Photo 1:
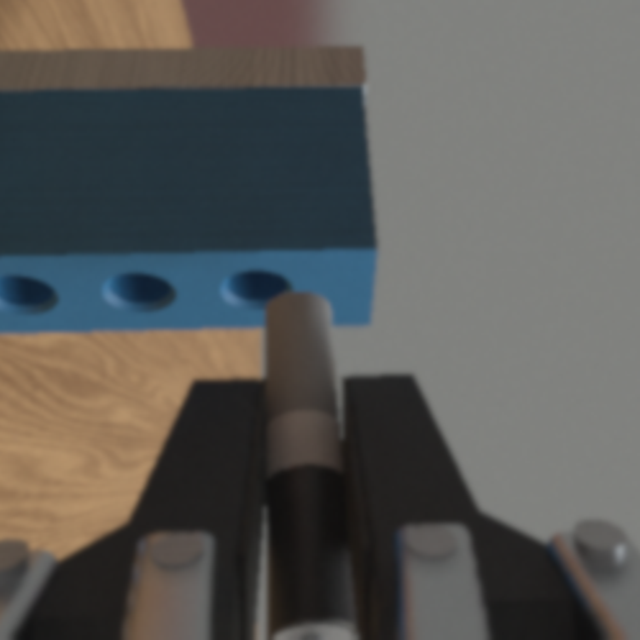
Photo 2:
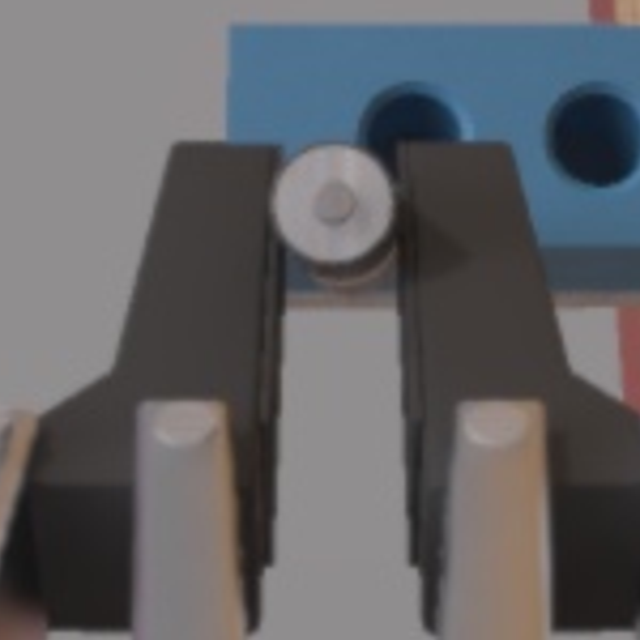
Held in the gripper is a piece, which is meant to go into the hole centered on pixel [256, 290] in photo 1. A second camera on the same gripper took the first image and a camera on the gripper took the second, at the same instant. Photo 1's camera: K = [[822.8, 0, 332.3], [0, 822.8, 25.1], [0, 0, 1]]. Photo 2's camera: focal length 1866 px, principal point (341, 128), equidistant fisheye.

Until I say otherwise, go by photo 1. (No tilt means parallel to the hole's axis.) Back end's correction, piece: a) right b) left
b
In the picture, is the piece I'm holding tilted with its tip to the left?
Yes
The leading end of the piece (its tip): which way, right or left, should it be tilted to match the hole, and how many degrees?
Right, 2°
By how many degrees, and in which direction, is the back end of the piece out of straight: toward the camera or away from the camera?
5°, toward the camera
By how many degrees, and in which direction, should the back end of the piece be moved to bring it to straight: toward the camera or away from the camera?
5°, away from the camera
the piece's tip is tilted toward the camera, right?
no
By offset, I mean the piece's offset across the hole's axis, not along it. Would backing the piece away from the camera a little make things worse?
No
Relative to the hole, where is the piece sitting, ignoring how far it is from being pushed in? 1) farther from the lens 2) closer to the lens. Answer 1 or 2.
2
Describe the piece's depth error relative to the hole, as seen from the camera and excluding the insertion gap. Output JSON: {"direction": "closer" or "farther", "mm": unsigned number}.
{"direction": "closer", "mm": 14}
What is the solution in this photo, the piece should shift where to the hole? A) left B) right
A
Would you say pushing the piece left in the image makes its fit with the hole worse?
No
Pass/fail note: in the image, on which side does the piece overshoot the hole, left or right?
Right
